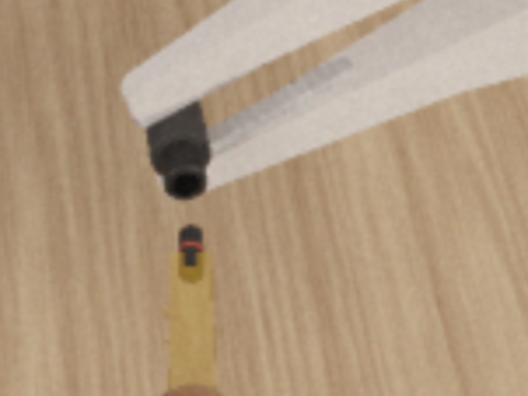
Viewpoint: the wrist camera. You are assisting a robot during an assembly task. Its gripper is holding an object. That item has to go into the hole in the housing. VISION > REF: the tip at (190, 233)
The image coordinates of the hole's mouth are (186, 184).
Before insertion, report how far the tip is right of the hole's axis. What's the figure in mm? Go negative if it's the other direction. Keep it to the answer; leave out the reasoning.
-0.7
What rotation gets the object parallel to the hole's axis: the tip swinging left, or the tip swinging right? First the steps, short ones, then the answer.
Tip at (190, 233)
30 mm back along its center line: (191, 379)
If it were straight, that would be at (216, 378)
The difference has a component of 24.3 px left
At about 7.23 px/mm, that's 24.3 / 7.23 = 3.4 mm
Its rear end leans asin(3.4 / 30) = 7° that way, so its tip points right
So: left
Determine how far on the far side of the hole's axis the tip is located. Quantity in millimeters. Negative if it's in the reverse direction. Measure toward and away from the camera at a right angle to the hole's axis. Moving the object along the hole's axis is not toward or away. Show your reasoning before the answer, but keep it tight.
Tip at (190, 233), hole at (186, 184)
Gap along the axis ≈ 7.9 mm
Pushed straight in, it lands at (184, 201)
Its miss has a component of 16.3 px away from the camera
Scale that way ≈ 4.67 px/mm
Offset = 16.3 / 4.67 = 3.5 mm
So: 3.5
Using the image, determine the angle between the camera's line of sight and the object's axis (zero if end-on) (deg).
42°
